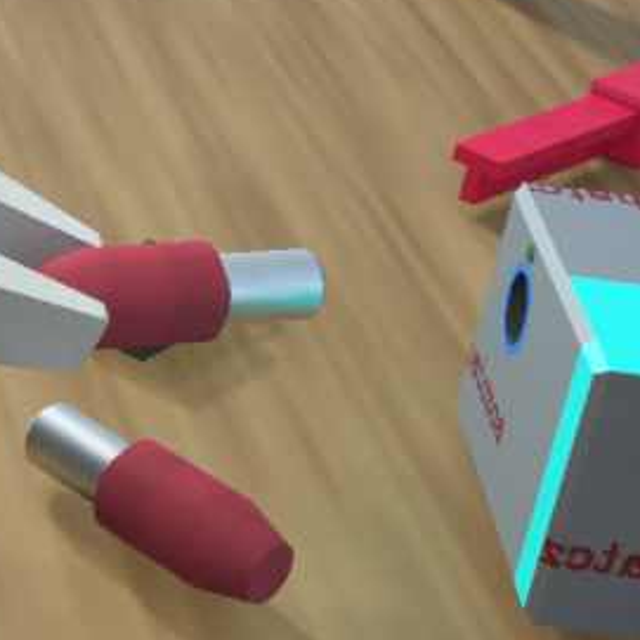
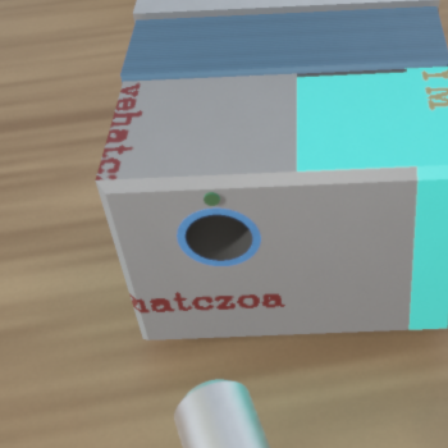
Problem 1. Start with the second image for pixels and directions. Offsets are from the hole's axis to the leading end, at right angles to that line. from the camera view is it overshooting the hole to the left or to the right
to the right

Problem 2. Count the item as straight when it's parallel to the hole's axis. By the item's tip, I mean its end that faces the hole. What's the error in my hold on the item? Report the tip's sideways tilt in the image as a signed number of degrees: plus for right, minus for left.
-20.7°

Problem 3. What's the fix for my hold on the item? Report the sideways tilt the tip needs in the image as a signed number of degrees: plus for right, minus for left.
20.7°

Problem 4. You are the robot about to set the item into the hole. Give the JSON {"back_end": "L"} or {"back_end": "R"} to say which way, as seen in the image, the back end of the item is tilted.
{"back_end": "R"}
